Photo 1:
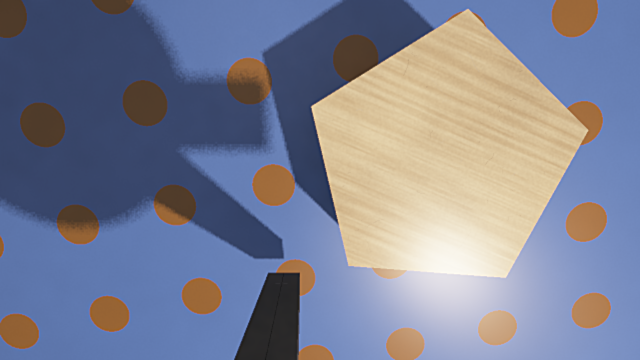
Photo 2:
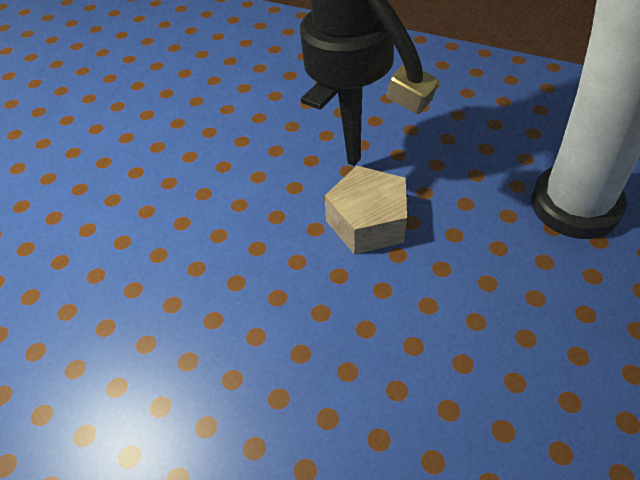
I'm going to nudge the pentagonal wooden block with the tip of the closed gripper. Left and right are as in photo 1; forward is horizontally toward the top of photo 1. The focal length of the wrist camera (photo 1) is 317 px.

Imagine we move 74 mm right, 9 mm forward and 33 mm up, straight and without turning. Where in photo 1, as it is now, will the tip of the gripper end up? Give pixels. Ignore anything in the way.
[510, 303]

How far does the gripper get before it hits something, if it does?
All the way

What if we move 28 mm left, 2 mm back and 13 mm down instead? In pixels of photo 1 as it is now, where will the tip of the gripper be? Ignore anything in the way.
[226, 271]
